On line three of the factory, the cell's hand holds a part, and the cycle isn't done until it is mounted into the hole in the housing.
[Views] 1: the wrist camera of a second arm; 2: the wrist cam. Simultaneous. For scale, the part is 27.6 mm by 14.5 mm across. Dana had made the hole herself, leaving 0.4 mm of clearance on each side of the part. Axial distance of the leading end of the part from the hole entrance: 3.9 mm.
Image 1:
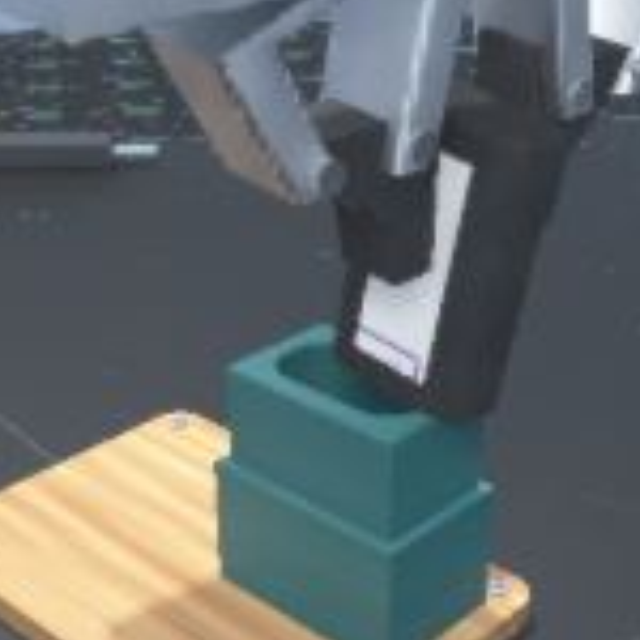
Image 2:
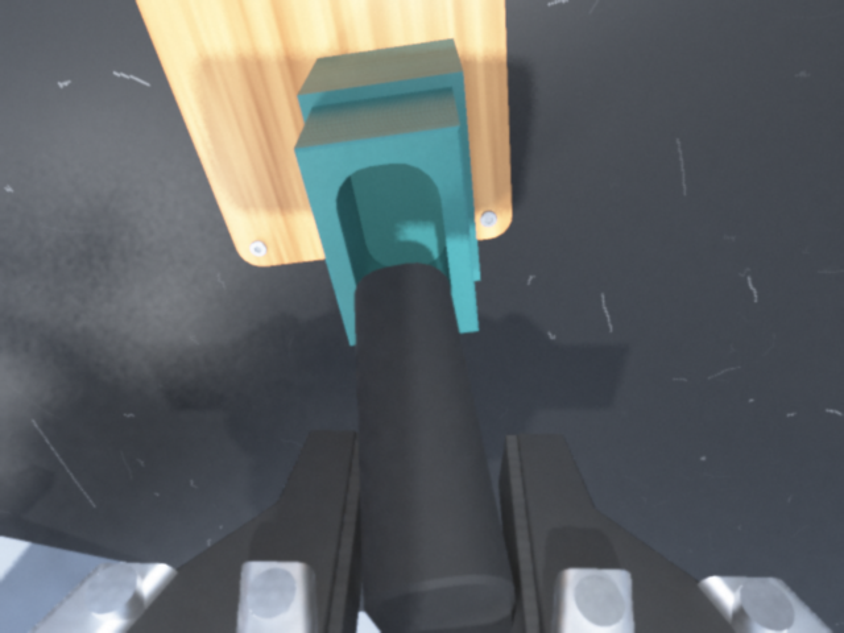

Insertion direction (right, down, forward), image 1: [-0.02, 0.86, 0.51]
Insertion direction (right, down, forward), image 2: [-0.02, -0.62, 0.78]
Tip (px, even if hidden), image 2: (410, 327)
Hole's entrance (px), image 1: (354, 377)

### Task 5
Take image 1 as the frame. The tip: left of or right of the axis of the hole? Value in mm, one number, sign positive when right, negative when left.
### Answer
9.1

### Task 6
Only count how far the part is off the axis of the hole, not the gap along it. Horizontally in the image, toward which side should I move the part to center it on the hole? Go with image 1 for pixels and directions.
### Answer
The left.

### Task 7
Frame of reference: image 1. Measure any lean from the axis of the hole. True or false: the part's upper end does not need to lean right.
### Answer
true

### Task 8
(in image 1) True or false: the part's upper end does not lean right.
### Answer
false
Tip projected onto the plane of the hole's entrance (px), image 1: (411, 401)

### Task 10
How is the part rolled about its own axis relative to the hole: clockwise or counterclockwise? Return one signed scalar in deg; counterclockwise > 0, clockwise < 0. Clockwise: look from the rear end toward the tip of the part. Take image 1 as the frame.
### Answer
1

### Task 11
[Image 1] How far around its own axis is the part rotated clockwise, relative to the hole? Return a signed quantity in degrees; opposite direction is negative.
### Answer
-1

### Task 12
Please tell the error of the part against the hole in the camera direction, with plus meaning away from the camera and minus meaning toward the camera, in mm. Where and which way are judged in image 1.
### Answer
-7.4 mm

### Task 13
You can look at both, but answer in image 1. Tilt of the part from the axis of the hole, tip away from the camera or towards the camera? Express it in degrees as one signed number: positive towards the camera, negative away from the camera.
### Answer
-2

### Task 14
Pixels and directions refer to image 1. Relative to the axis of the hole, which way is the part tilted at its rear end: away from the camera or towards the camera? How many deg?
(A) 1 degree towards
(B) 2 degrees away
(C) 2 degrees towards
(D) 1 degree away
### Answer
C
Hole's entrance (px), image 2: (397, 252)
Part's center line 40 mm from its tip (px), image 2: (444, 591)
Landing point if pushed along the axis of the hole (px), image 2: (410, 312)
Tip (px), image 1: (412, 379)

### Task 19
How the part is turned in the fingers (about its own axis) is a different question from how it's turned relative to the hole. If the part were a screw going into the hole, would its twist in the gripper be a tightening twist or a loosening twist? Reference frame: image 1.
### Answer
It would be a loosening twist of 8 degrees.

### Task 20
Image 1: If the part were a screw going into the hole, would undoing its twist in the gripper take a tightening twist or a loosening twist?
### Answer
It would take a tightening twist of 8 degrees.
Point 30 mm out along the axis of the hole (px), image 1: (356, 198)
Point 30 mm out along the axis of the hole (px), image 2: (392, 397)
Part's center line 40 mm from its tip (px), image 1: (467, 130)

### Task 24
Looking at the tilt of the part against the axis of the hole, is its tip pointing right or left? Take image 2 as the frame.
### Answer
Left

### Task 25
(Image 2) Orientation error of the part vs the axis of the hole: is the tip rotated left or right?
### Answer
Left
